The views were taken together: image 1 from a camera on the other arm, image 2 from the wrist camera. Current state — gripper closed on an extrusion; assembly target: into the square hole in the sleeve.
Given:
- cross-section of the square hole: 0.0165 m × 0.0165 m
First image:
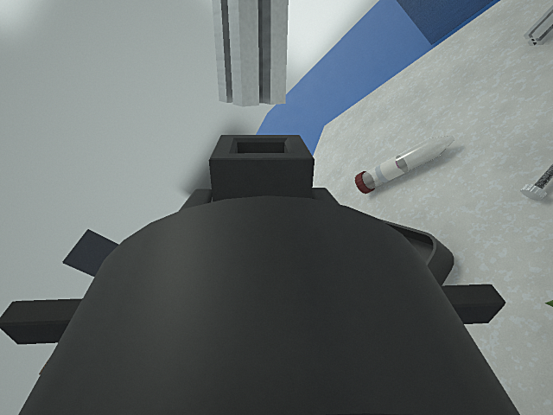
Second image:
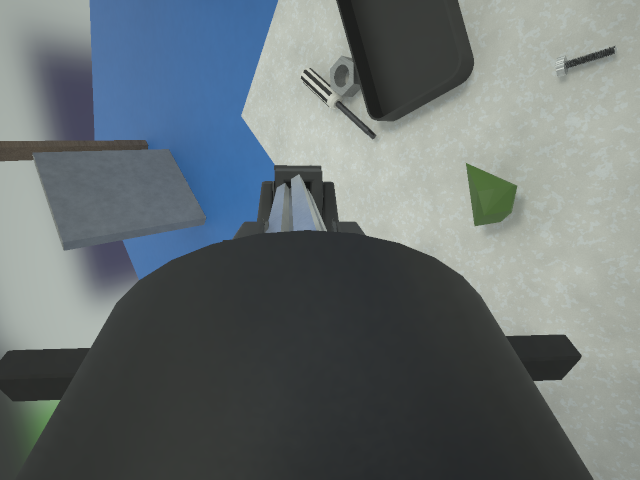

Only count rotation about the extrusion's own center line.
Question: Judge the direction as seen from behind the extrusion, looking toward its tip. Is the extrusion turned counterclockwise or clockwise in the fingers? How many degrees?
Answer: counterclockwise, 31°
